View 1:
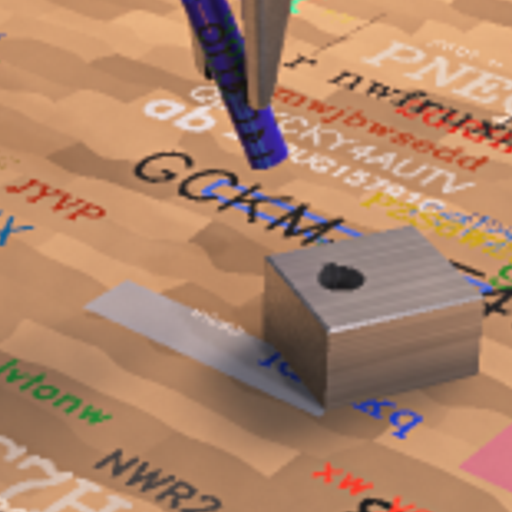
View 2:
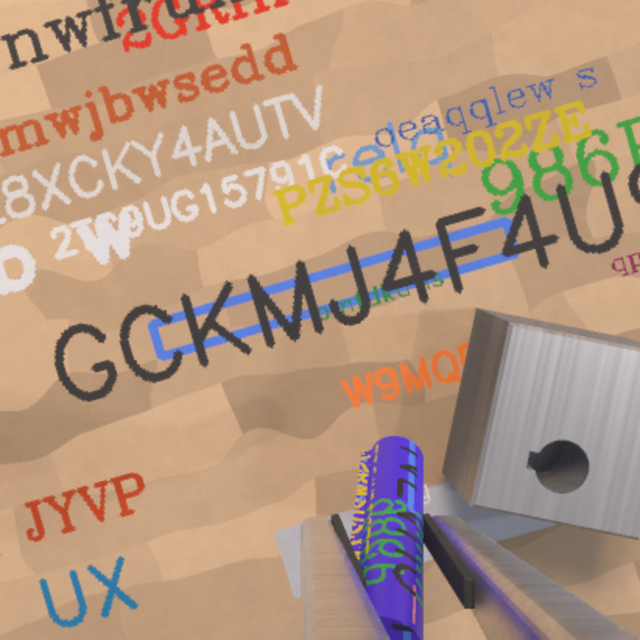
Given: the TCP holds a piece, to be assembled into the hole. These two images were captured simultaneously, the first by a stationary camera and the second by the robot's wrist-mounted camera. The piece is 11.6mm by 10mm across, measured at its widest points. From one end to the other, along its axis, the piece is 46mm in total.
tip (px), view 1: (269, 158)
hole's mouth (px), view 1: (340, 278)
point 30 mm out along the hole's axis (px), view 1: (346, 163)
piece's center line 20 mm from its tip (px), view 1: (239, 87)
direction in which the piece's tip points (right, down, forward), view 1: [0.39, 0.79, 0.47]
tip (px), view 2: (396, 458)
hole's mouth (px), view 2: (562, 466)
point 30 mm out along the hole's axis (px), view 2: (637, 524)
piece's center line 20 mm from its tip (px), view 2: (392, 526)
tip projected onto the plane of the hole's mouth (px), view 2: (382, 438)
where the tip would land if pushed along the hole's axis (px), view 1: (268, 205)
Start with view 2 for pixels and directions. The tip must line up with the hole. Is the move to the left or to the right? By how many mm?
right, 37 mm
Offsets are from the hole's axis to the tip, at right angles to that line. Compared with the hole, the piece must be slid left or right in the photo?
Right
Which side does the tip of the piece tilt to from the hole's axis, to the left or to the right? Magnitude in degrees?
right, 14.1°
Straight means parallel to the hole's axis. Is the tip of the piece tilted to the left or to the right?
The tip is tilted to the right.
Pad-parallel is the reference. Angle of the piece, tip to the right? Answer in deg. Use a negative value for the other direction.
14.3
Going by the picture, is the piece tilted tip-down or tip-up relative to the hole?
tip-up
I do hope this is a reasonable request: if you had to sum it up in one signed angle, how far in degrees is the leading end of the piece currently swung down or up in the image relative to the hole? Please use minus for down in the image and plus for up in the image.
+16.3°
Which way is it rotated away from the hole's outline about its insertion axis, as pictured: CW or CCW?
CCW
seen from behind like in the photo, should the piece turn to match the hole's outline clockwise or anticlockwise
clockwise
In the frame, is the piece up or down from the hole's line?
It's up from the line in the frame.
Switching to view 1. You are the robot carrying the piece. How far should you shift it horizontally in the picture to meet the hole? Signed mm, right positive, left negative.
+18 mm
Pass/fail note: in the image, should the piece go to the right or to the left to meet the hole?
To the right
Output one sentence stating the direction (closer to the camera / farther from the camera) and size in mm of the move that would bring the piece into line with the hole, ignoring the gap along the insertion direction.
Move it 33 mm closer to the camera.
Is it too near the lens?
No
